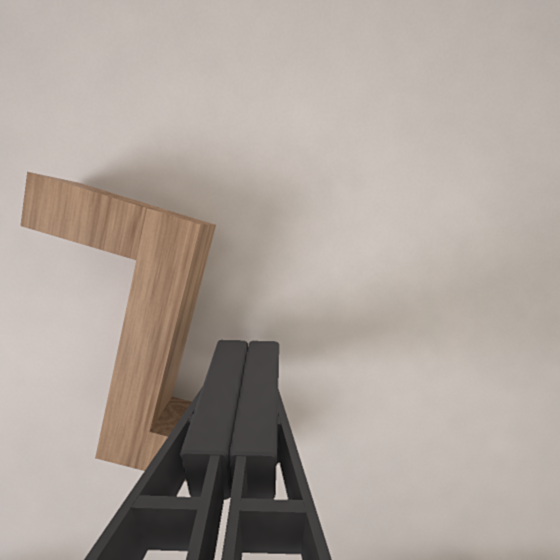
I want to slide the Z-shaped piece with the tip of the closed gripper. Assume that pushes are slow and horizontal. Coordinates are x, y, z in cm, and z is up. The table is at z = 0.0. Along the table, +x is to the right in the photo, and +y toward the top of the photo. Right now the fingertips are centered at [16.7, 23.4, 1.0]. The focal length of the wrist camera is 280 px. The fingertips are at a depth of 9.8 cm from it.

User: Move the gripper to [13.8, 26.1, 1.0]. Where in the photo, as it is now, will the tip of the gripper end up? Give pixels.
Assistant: [160, 287]

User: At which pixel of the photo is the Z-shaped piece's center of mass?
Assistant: [156, 338]

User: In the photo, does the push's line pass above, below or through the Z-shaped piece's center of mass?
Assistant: Above it

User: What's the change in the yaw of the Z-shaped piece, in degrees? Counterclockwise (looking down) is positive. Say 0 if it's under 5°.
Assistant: 14
